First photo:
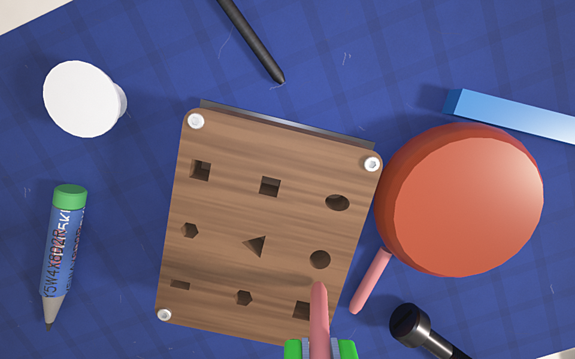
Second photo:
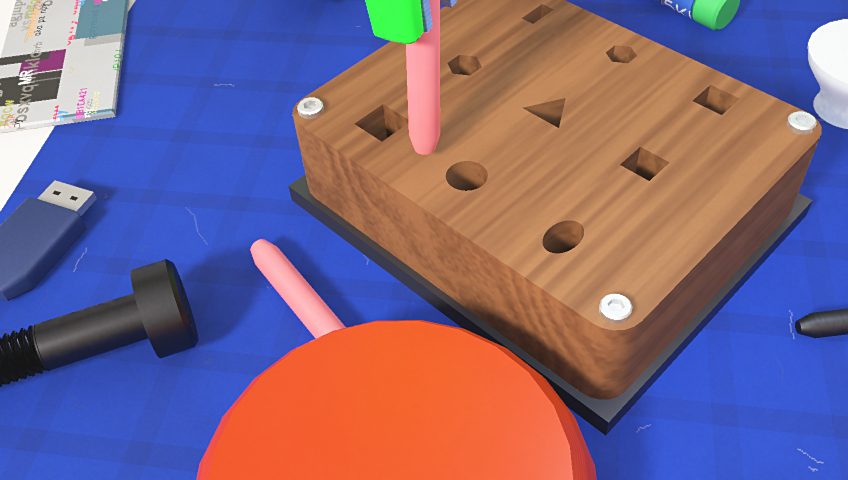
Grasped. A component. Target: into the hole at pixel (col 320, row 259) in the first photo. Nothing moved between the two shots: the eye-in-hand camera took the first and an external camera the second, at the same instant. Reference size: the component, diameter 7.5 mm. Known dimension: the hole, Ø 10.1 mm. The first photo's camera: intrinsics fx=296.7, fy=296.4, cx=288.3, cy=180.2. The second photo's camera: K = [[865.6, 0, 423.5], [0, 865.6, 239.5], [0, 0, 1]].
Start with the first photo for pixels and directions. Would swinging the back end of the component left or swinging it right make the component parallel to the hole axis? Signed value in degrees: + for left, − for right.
-5
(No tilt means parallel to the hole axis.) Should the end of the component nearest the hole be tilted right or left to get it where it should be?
left
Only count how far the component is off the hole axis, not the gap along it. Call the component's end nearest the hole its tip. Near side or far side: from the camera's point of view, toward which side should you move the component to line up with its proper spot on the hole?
Near side
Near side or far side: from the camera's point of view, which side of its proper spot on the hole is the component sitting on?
Far side
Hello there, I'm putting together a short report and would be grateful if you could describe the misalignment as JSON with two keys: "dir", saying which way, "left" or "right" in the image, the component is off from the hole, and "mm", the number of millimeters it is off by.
{"dir": "left", "mm": 2.8}
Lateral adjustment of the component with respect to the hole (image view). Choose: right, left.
Right
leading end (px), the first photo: (318, 286)
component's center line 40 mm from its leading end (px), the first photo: (319, 357)
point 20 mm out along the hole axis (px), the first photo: (325, 285)
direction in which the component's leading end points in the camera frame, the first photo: [0.09, -0.26, 0.96]
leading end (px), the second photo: (424, 148)
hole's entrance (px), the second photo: (466, 175)
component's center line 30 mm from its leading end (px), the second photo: (422, 39)
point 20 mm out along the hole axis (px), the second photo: (465, 111)
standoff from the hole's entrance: 3.3 mm
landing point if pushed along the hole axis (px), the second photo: (425, 157)
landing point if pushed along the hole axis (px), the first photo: (317, 281)
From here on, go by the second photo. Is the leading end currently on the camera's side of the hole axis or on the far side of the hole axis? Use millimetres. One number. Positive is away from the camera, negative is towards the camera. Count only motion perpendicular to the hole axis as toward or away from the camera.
6.8
